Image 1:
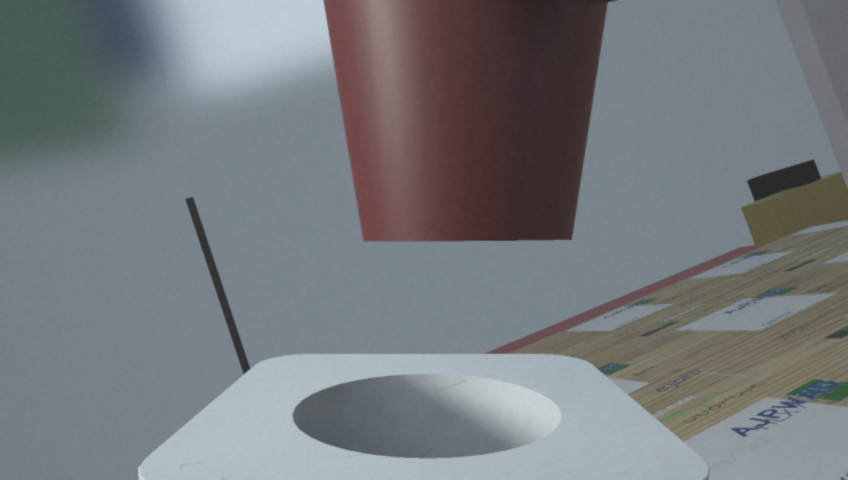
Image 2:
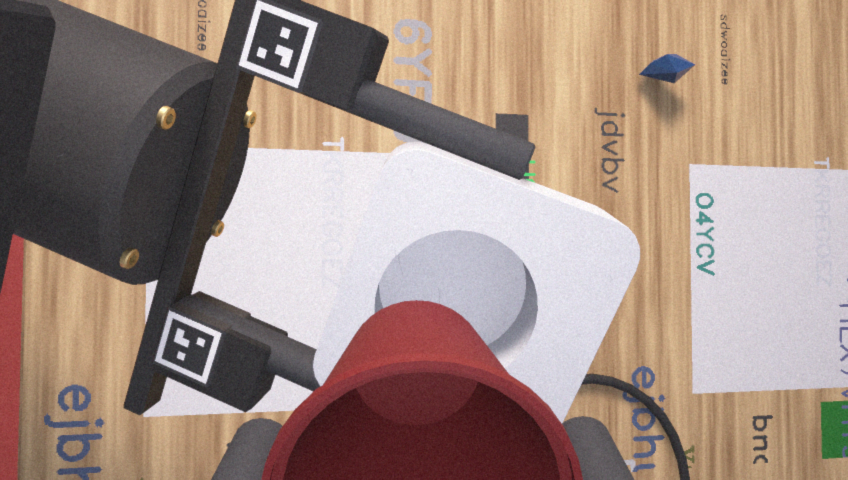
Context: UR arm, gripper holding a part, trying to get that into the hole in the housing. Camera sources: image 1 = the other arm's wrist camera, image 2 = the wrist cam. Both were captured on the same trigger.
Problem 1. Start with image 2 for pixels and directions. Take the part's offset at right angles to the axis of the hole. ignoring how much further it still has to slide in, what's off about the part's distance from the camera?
it's too far
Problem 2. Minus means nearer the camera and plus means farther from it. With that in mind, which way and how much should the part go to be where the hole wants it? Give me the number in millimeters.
-1.4 mm
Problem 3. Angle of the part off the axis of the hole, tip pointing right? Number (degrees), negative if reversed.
-2
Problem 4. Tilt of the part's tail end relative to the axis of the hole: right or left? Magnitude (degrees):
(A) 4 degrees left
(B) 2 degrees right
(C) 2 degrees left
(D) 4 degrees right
B
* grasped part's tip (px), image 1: (466, 240)
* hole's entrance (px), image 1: (426, 407)
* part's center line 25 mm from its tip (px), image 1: (464, 43)
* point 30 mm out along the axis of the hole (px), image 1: (426, 193)
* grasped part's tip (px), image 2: (416, 365)
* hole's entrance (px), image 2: (456, 309)
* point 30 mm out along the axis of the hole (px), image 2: (465, 370)
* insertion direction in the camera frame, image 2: [-0.01, -0.25, 0.97]
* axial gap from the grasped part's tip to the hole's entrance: 23.7 mm
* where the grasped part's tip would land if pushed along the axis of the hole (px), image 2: (416, 317)
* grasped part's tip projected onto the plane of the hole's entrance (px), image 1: (465, 425)
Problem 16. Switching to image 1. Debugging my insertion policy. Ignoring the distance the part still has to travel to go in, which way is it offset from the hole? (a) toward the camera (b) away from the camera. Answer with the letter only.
a
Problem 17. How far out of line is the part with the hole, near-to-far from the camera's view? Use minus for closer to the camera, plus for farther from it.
-7.4 mm
